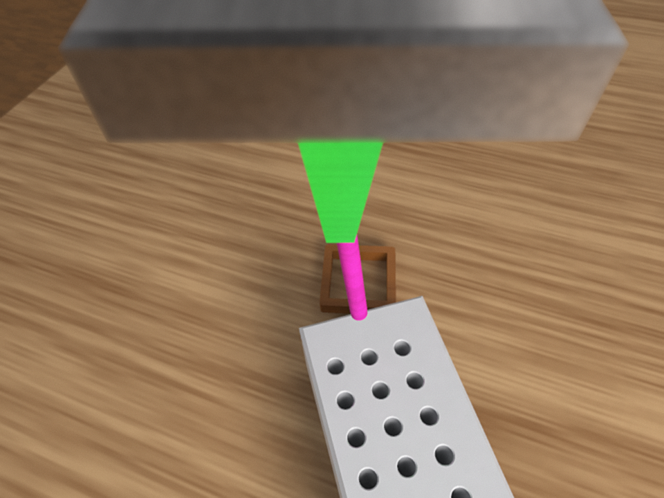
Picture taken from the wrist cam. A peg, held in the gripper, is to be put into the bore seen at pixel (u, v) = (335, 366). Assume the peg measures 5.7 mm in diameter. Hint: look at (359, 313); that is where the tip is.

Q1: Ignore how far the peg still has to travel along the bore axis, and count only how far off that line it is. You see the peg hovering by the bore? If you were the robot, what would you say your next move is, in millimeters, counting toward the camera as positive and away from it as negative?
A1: +11.6 mm
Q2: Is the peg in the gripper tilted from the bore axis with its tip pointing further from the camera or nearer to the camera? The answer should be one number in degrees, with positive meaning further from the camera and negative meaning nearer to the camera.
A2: +1
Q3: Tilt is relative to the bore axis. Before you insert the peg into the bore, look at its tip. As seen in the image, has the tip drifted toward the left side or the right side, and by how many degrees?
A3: The right side, 5 degrees
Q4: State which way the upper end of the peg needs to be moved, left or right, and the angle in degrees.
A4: Right, 5 degrees
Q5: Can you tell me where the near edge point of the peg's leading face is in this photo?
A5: (359, 320)
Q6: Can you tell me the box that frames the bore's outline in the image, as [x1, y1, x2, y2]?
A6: [327, 358, 343, 374]
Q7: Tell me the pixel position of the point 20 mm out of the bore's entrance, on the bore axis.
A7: (333, 342)
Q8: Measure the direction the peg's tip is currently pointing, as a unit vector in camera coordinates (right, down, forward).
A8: [0.12, 0.58, 0.81]
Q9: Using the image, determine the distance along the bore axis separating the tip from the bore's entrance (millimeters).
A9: 17.8 mm
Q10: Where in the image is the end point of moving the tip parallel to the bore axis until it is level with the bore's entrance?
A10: (358, 336)
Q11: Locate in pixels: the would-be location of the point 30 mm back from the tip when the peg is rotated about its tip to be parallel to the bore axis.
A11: (360, 263)
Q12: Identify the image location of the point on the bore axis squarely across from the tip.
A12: (333, 345)
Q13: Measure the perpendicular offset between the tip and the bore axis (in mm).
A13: 14.5 mm
